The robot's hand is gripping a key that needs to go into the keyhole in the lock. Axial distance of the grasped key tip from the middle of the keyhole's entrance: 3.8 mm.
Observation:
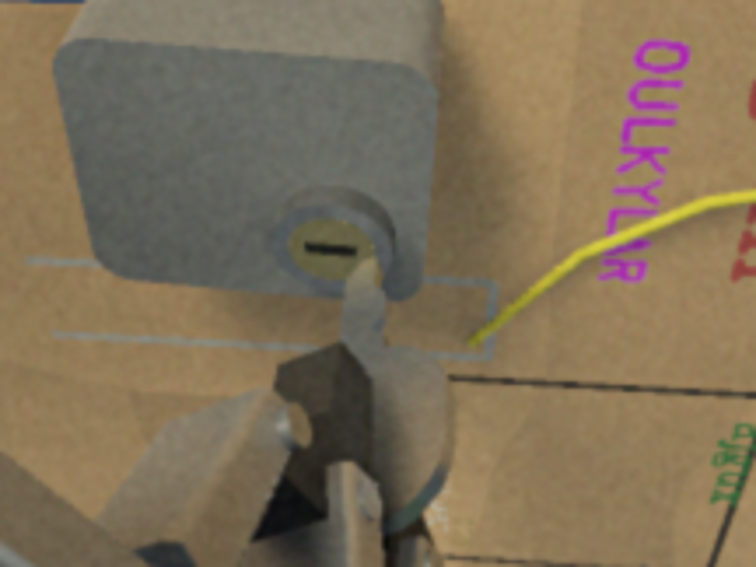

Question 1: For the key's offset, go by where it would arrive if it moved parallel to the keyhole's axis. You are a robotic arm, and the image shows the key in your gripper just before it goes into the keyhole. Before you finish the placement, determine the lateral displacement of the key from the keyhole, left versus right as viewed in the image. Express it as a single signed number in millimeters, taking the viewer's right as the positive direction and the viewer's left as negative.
+6.5 mm
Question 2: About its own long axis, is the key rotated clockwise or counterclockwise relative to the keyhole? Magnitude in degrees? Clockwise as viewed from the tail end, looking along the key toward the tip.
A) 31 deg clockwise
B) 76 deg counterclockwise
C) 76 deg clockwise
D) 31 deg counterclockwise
D
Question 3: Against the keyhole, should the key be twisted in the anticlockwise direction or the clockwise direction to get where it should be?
clockwise
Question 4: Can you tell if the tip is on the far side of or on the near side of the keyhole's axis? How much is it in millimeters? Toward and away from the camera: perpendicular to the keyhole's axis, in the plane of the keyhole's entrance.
2.6 mm to the near side
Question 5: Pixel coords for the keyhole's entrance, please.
[331, 249]
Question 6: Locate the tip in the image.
[372, 262]
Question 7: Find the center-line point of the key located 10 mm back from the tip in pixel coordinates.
[367, 311]
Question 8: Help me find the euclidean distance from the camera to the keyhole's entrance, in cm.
16.1 cm
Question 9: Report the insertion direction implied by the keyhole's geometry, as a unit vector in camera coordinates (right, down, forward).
[0.09, -0.66, 0.74]
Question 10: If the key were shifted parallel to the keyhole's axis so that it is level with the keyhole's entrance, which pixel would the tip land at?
[374, 244]
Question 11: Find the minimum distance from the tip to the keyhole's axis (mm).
7.0
